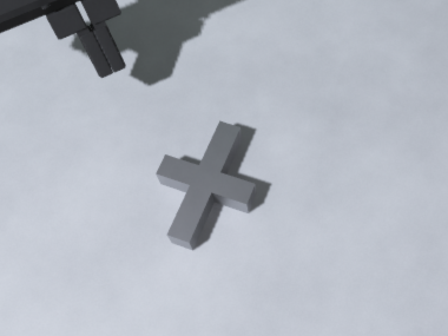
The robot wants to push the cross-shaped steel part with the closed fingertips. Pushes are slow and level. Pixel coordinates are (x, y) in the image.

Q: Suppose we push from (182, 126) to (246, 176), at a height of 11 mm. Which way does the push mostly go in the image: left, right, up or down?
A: right

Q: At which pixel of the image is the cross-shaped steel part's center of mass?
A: (206, 184)

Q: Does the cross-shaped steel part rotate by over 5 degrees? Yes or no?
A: Yes
